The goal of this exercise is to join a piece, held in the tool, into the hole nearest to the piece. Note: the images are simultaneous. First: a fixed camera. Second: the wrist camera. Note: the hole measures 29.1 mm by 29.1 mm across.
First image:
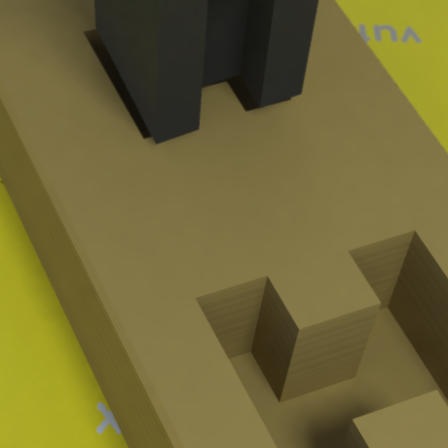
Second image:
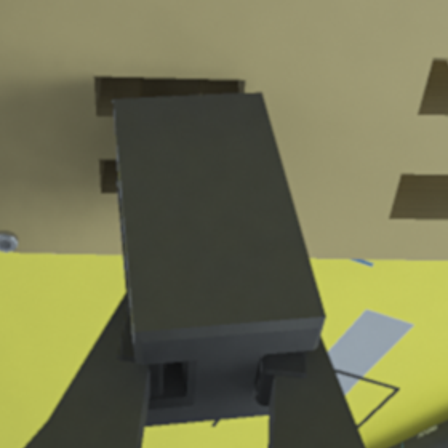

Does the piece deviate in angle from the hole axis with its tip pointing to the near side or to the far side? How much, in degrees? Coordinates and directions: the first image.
Far side, 9°
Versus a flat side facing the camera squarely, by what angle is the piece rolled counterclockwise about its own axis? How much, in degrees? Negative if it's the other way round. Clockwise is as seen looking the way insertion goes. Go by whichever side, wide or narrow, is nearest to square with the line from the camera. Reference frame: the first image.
27
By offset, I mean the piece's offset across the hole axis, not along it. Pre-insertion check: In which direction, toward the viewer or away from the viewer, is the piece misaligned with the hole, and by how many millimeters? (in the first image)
Toward the viewer, 2.7 mm
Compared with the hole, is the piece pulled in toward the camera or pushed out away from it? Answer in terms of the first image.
Pulled in
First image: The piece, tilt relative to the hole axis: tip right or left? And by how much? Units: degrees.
Right, 2°
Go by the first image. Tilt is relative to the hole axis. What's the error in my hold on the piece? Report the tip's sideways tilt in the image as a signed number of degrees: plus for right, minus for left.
2°
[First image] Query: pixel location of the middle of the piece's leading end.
(196, 63)
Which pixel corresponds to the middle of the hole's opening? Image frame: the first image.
(185, 65)
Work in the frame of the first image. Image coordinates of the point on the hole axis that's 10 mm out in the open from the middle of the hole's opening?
(190, 22)
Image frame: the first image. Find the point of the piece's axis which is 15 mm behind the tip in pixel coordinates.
(200, 7)
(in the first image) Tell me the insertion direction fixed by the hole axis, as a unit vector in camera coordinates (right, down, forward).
[-0.06, 0.57, 0.82]
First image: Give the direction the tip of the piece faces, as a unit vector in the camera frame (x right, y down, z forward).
[-0.01, 0.44, 0.90]
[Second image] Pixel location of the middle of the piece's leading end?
(185, 147)
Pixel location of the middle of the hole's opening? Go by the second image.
(168, 139)
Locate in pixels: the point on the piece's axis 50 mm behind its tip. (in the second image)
(222, 359)
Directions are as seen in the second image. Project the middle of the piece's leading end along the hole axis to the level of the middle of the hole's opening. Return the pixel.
(185, 138)
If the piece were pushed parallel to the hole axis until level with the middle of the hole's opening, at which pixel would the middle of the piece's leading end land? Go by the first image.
(195, 76)
